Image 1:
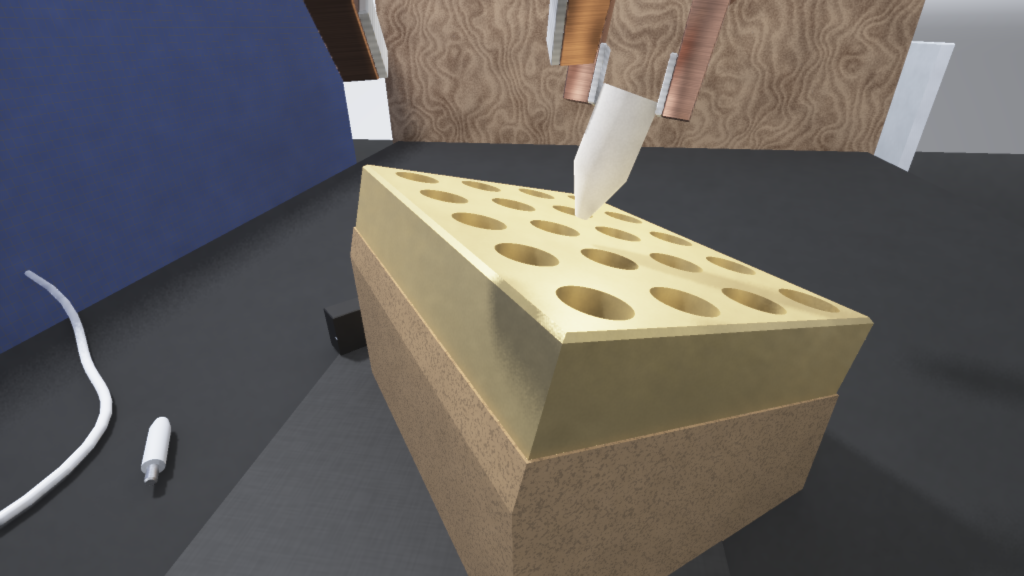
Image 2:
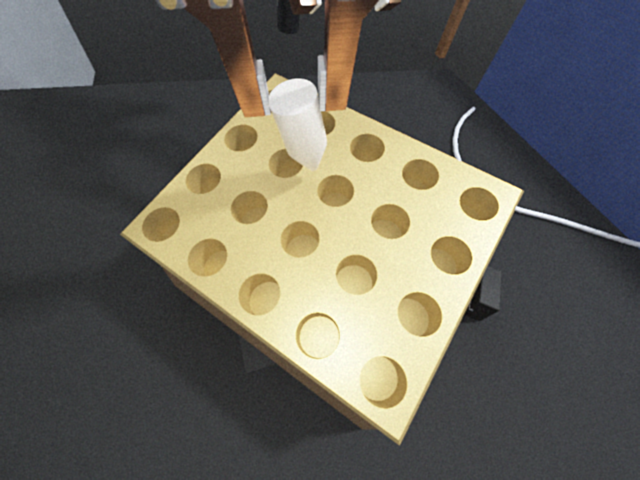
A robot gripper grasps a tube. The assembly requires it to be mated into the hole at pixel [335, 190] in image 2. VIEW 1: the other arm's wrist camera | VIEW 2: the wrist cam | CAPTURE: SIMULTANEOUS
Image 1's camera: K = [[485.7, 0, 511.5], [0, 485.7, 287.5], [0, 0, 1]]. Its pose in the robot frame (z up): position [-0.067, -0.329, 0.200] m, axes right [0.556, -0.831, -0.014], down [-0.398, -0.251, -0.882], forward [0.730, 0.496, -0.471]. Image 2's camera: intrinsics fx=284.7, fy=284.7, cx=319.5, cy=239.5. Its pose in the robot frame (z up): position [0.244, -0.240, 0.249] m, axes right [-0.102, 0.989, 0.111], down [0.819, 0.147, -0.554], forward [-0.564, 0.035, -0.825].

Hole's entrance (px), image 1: (555, 227)
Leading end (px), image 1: (581, 217)
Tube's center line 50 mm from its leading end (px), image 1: (630, 96)
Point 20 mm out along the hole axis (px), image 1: (566, 184)
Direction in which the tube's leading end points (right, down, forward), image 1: [-0.31, 0.85, 0.42]
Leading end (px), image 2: (313, 167)
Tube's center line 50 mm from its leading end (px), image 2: (292, 98)
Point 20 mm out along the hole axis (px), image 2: (336, 172)
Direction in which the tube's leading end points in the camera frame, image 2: [0.16, 0.39, 0.91]
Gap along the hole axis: 1.0 cm
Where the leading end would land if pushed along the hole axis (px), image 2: (314, 176)
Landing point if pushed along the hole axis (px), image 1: (574, 240)

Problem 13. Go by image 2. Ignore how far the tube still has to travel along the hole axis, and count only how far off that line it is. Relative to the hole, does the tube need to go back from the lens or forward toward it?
Forward toward the lens, 11 mm.

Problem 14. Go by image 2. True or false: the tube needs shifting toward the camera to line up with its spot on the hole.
True

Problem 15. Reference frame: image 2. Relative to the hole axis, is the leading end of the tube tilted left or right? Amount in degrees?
Right, 7 degrees

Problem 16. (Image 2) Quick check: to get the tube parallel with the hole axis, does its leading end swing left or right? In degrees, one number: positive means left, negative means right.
+7

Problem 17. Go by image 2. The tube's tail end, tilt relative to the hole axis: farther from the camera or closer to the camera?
Farther

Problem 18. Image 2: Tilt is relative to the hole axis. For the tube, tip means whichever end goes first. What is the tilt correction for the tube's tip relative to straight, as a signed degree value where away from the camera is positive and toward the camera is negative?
+3°

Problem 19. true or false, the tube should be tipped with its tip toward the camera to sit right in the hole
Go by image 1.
true

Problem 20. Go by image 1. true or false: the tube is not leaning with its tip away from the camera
false
